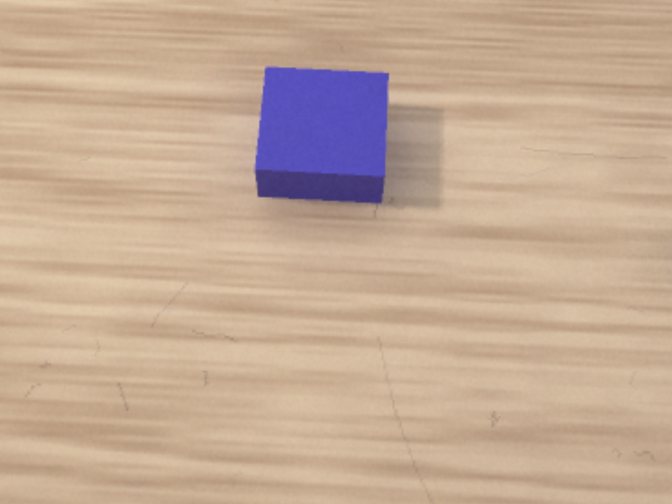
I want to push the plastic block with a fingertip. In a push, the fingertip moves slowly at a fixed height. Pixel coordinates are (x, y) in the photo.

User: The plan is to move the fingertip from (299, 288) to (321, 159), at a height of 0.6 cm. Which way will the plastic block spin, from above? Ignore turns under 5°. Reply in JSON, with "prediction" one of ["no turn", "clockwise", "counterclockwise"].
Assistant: {"prediction": "no turn"}
